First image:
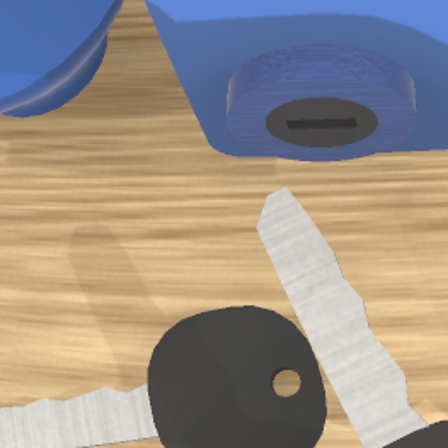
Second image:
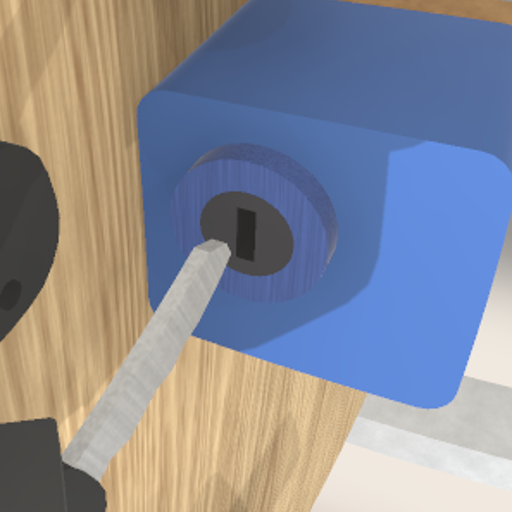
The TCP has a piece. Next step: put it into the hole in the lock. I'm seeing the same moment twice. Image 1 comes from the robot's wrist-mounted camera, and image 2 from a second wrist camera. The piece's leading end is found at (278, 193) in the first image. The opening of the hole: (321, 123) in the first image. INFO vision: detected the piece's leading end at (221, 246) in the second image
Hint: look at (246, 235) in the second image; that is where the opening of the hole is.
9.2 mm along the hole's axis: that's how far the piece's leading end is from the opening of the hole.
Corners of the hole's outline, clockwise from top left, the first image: (285, 120), (356, 117), (356, 127), (288, 130)
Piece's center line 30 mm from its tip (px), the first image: (395, 426)
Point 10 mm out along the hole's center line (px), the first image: (323, 199)
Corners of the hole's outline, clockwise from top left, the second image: (237, 206), (256, 211), (254, 261), (236, 256)
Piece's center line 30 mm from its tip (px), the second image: (88, 460)
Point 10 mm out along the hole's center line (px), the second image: (213, 280)
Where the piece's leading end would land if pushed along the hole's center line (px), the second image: (251, 204)
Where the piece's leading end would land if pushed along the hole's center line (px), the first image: (279, 123)
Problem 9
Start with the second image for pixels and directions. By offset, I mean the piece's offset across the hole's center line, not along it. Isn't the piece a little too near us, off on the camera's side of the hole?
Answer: Yes
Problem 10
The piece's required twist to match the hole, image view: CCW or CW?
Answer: CW
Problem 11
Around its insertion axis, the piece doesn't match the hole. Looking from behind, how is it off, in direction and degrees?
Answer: Counter-clockwise by 4°
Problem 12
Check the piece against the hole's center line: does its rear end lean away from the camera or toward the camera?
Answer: Away
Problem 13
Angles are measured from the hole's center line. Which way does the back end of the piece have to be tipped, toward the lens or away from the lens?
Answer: Toward the lens
